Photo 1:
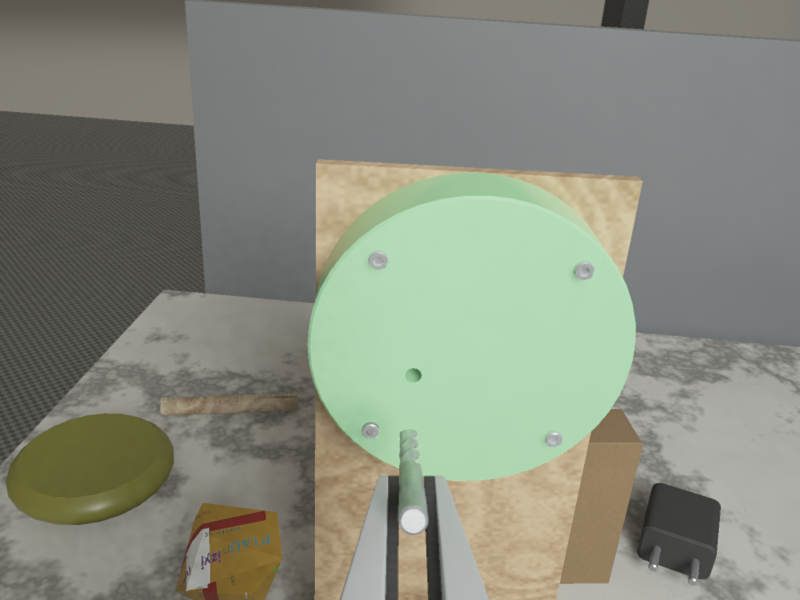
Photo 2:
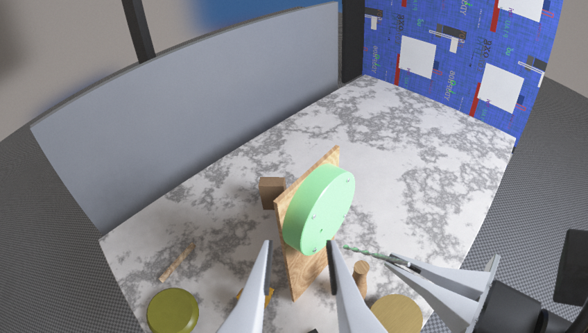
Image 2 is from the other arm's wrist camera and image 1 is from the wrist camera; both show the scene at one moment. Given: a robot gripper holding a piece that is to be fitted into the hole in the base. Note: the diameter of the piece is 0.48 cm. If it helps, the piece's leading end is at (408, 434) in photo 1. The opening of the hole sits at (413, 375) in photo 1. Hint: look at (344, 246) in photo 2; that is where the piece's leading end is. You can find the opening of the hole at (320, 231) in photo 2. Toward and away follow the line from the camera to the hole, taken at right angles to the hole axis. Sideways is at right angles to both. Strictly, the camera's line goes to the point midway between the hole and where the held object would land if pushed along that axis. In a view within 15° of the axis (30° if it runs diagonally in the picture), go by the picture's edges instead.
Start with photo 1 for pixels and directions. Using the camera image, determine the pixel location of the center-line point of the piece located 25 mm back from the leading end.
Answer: (409, 455)

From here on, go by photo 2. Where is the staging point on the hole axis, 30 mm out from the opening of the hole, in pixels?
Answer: (345, 245)

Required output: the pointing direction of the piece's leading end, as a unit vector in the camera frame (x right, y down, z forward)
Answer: [-0.66, -0.05, 0.75]

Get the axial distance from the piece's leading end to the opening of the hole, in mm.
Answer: 29.3

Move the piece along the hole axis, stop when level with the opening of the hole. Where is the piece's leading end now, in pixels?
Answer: (319, 232)

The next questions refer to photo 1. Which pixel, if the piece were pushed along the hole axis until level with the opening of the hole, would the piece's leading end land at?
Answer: (407, 374)

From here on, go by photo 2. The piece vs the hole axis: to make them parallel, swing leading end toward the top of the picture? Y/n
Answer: yes

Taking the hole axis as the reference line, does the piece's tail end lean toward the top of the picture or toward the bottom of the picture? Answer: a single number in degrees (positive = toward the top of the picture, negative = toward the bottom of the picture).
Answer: 11

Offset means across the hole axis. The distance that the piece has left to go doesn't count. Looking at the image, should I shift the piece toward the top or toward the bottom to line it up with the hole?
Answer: Shift it toward the top of the image.

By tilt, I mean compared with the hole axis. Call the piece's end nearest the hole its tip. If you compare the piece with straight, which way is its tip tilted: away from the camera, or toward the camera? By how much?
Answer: Away from the camera, 23 degrees

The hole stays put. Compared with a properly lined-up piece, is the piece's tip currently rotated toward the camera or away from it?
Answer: The tip is rotated 23° away from the camera.

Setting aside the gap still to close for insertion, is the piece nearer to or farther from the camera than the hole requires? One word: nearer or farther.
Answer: nearer

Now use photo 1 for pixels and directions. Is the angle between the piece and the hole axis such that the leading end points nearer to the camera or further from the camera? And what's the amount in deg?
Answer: 25 degrees further

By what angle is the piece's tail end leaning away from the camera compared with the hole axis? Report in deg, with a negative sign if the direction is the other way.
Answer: -25

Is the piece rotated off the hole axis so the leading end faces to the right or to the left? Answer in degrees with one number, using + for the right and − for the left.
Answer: -1
